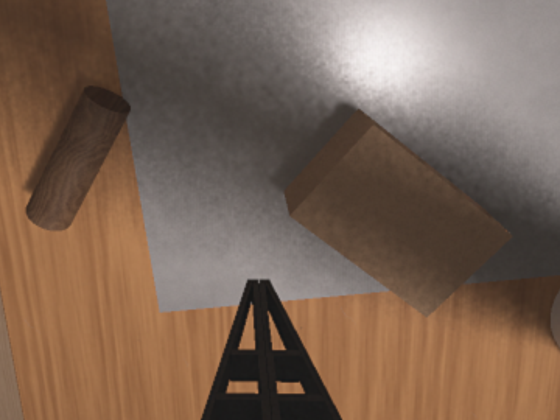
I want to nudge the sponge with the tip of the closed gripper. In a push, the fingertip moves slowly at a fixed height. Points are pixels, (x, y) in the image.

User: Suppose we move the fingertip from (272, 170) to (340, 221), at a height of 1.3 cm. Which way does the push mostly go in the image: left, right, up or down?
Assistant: right

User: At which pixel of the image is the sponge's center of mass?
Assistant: (392, 212)

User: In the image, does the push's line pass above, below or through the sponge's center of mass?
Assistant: Below it

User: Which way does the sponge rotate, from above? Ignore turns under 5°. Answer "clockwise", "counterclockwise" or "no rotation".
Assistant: counterclockwise
